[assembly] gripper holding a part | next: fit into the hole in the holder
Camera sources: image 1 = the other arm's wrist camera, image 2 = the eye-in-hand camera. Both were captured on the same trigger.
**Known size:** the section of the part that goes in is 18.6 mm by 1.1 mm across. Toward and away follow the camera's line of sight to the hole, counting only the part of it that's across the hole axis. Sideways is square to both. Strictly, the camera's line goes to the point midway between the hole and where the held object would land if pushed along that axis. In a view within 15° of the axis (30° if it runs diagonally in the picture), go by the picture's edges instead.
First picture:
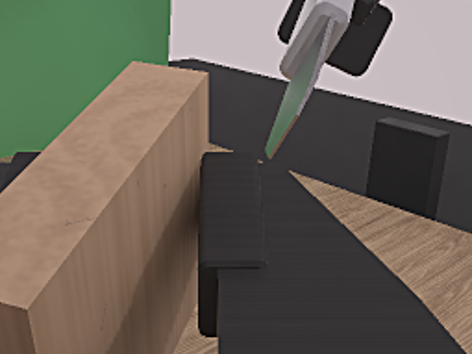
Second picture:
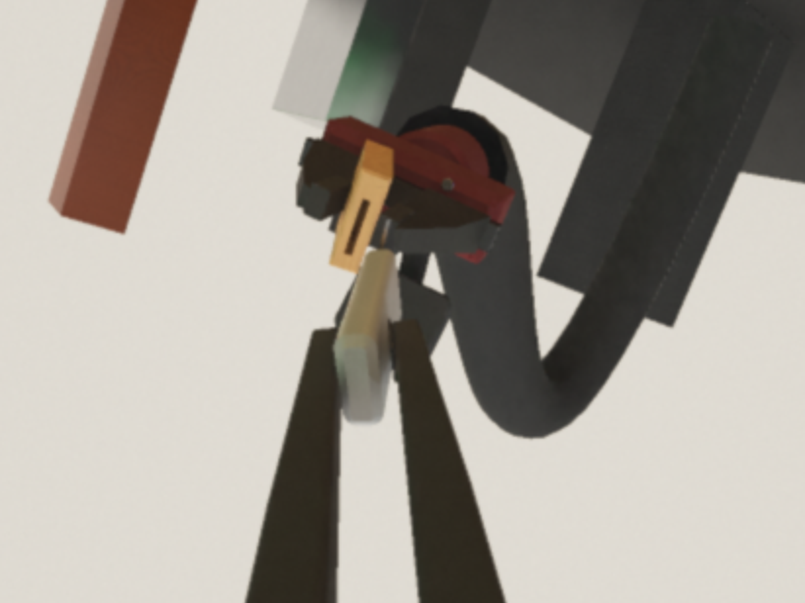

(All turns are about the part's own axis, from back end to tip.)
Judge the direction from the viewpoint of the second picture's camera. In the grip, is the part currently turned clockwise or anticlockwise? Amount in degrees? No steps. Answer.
0°
